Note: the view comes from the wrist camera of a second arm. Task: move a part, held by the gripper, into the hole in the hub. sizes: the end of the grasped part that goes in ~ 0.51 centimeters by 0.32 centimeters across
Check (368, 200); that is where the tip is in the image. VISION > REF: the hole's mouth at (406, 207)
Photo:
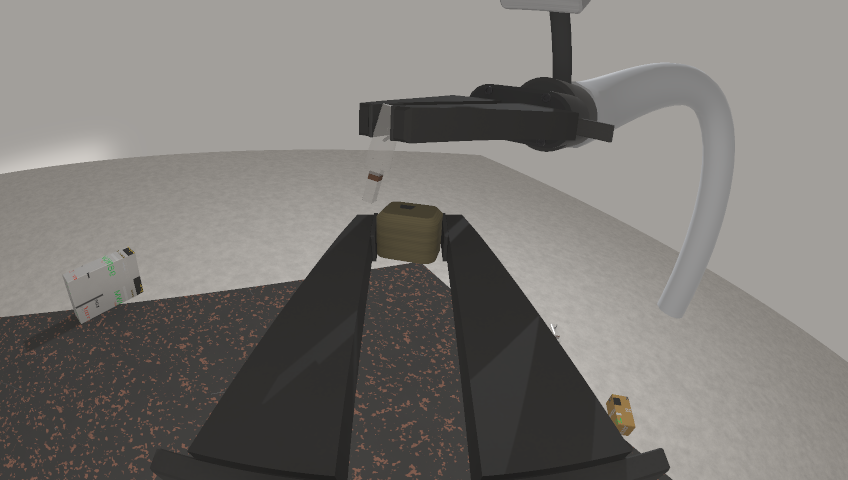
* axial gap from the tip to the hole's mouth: 2.5 mm
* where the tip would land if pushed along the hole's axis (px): (368, 207)
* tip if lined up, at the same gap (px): (407, 200)
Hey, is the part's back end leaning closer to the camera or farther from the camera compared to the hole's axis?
closer
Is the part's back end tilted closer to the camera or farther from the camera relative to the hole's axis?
closer
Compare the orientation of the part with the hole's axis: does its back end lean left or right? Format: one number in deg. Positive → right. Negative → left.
13
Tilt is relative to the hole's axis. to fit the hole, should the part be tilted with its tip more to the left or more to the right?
right
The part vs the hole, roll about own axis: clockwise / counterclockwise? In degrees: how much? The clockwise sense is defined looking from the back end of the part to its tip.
Hard to tell from this view: probably between 13° clockwise and 20° counterclockwise. A closer look or another angle would help.
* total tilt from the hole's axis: 14°
